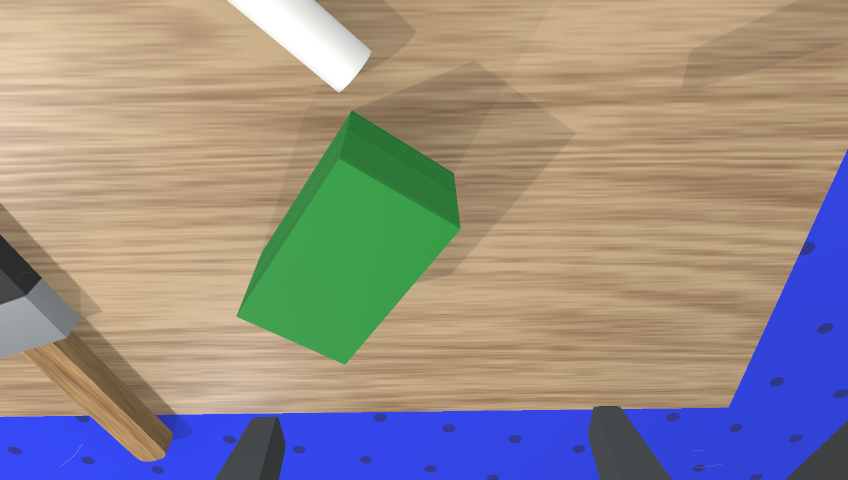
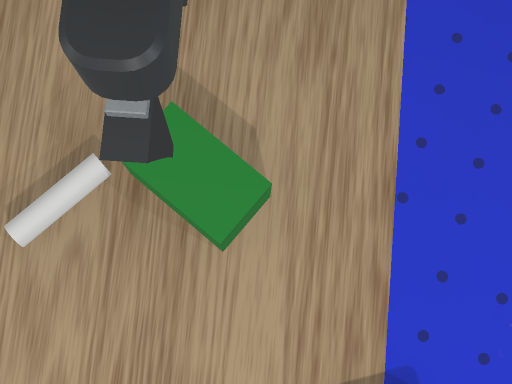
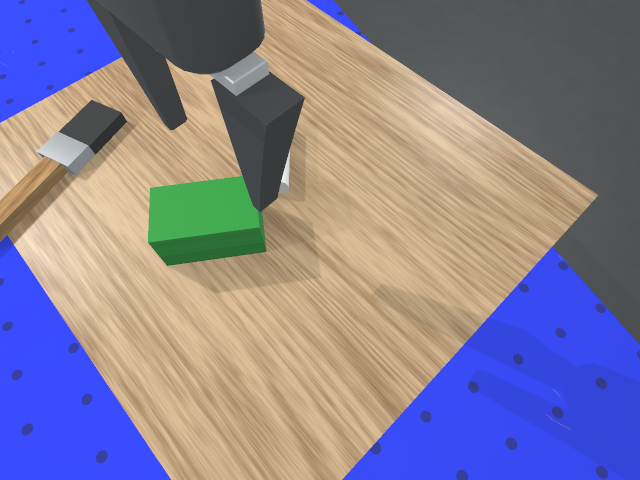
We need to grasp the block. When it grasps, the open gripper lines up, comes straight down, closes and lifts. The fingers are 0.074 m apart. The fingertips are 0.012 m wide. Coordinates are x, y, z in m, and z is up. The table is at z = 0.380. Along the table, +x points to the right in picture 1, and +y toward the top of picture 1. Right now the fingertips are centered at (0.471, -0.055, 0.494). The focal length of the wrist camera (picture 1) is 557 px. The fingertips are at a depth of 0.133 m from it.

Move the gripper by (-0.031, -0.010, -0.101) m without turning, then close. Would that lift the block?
Yes.
